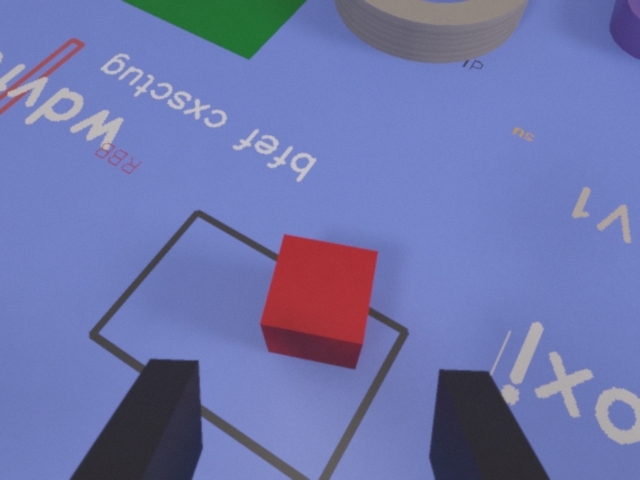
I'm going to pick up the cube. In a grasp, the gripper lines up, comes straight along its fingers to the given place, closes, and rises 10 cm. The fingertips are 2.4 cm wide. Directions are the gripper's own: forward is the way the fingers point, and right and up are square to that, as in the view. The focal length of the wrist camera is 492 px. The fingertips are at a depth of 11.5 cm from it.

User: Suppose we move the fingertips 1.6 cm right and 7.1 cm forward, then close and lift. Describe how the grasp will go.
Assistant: A finger hits the cube on the way in.

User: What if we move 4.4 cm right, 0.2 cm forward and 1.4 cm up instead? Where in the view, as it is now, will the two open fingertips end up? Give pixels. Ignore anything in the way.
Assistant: (392, 353) and (629, 362)

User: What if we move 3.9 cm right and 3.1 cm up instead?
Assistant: (377, 284) and (630, 293)

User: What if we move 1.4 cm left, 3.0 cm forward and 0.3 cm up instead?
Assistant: (180, 329) and (366, 336)

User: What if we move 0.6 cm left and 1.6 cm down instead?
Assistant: (181, 459) and (403, 467)
